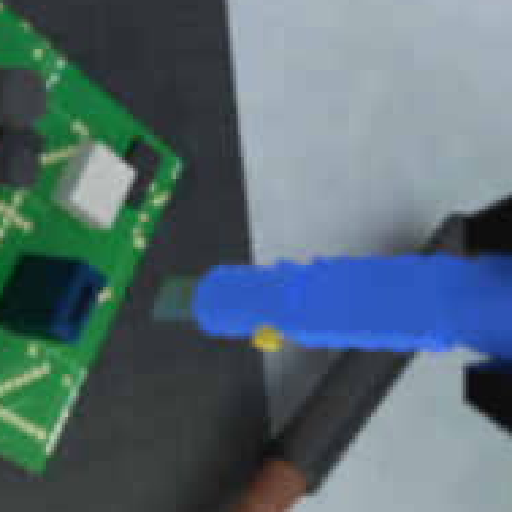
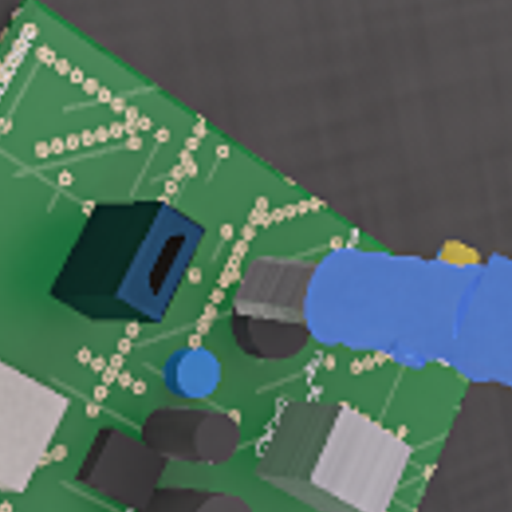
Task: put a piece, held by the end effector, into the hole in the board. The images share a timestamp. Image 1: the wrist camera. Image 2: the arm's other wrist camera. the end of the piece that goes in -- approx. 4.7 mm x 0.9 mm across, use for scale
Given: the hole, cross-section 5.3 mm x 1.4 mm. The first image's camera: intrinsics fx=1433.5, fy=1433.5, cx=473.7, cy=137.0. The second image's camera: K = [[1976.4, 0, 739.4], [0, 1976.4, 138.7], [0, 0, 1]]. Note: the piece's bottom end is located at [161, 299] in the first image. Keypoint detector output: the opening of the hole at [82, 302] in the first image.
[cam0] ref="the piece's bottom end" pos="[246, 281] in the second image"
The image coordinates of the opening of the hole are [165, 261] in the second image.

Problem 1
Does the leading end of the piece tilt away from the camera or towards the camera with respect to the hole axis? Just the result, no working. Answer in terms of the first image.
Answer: Away

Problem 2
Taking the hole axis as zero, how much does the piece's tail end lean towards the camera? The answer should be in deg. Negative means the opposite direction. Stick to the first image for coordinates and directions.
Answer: +9

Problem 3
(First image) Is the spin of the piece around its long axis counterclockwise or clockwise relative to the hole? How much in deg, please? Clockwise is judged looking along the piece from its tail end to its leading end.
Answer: Counterclockwise, 1°
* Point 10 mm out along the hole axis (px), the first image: [150, 312]
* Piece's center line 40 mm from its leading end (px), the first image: [452, 303]
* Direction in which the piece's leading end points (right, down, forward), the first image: [-0.76, 0.07, 0.65]
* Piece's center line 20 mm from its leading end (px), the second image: [455, 313]
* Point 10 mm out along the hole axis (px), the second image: [241, 262]
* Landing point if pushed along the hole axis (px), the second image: [160, 280]
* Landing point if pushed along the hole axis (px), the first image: [85, 289]

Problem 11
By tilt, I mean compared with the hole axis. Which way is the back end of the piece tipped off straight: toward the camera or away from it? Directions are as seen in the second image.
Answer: The back end is tipped away from the camera.

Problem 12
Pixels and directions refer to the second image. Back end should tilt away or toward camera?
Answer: toward
